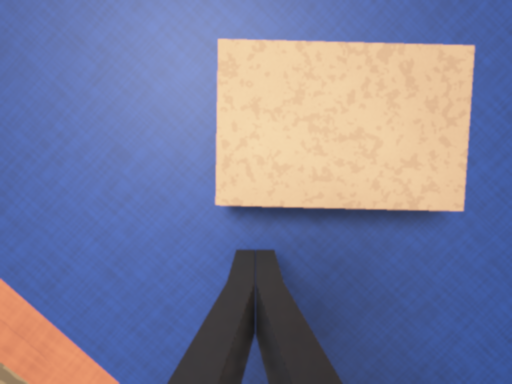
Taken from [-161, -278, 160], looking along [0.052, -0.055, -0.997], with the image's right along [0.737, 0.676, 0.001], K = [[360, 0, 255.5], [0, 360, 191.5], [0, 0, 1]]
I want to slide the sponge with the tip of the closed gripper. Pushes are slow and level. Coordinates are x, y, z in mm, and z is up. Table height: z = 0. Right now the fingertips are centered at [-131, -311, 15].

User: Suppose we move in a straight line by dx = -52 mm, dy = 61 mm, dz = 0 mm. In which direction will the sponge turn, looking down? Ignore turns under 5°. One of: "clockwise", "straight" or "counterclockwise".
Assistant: clockwise

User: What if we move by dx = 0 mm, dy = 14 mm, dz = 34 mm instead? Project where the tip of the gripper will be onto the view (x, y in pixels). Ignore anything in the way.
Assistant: [285, 274]
